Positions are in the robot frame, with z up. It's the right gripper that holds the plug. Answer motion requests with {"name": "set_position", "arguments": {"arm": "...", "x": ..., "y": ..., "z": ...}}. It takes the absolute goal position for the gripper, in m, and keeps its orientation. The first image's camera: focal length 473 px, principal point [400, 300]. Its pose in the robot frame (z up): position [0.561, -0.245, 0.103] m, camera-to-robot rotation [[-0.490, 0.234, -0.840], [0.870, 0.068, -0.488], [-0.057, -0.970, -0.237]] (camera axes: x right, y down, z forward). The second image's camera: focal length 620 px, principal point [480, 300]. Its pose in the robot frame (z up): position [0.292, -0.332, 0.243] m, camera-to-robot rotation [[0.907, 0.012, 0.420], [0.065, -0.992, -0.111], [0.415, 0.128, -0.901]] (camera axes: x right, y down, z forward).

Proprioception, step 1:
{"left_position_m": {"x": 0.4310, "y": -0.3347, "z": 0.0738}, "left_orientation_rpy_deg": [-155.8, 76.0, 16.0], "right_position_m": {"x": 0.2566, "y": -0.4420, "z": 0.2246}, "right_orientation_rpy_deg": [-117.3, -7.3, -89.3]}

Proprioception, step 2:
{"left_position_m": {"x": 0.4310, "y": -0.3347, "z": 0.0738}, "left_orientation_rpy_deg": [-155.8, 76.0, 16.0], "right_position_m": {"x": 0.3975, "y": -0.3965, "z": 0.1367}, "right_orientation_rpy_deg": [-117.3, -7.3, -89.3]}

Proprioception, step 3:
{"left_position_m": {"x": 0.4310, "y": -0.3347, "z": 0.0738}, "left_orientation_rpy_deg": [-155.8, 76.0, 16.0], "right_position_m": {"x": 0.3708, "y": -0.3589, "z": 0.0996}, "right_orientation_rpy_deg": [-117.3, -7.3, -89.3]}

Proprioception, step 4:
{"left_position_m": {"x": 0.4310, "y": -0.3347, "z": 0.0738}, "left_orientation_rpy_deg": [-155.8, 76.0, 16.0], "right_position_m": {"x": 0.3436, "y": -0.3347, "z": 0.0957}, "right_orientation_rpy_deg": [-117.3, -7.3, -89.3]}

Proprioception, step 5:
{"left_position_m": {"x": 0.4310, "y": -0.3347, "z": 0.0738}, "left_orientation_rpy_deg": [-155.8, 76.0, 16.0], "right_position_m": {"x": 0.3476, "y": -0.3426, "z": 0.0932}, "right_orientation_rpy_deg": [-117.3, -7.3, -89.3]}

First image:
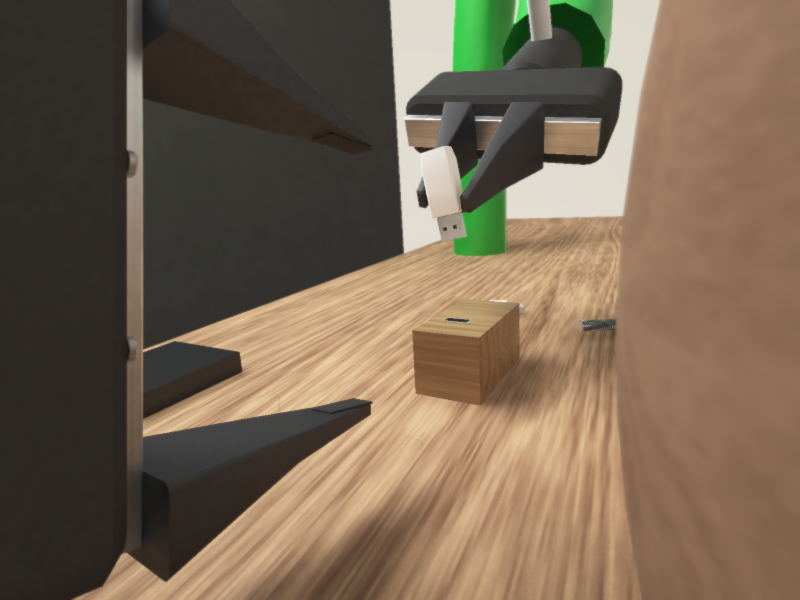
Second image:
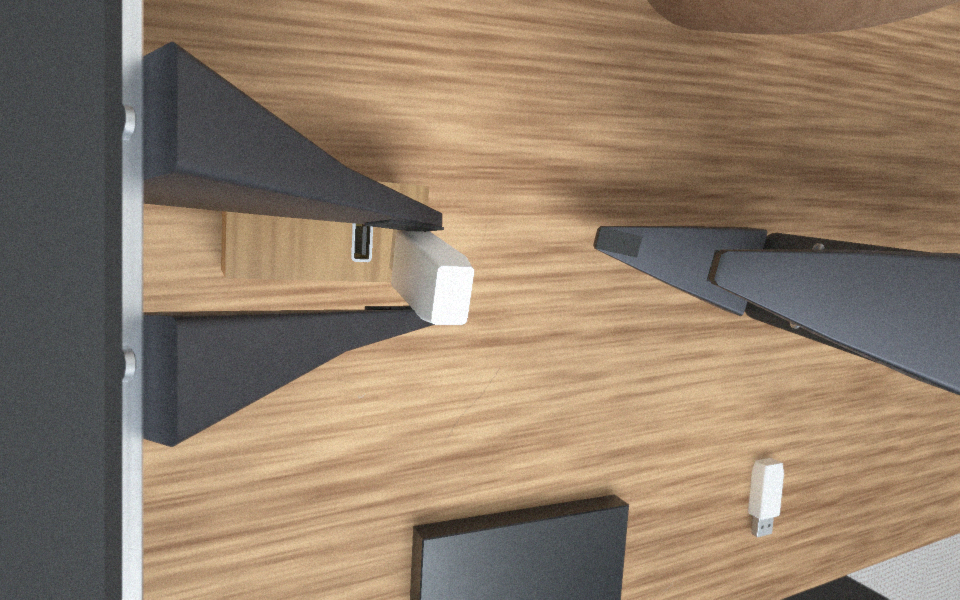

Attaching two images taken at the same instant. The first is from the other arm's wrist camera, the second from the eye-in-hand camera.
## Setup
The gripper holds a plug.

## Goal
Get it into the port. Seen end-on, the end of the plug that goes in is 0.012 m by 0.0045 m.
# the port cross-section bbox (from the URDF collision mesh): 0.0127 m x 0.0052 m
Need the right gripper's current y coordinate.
-0.3426 m
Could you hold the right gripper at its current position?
{"name": "set_position", "arguments": {"arm": "right", "x": 0.3476, "y": -0.3426, "z": 0.0932}}
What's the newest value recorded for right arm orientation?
[-117.3, -7.3, -89.3]
